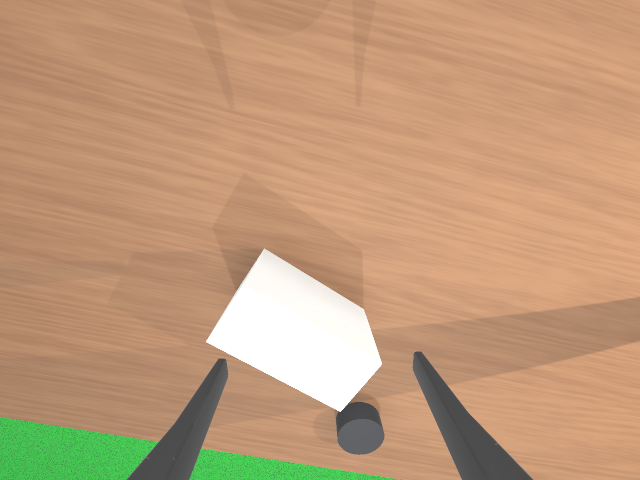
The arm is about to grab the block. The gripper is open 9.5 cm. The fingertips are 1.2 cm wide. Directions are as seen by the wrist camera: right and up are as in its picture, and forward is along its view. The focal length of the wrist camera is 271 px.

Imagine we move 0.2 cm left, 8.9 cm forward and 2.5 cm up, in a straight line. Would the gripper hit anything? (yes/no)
yes

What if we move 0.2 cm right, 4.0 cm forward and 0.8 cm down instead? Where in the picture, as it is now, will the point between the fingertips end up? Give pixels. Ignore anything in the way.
[323, 349]

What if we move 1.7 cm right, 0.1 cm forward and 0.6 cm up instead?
[353, 350]

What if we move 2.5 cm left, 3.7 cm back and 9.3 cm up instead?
[252, 159]

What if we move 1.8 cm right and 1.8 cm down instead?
[355, 398]
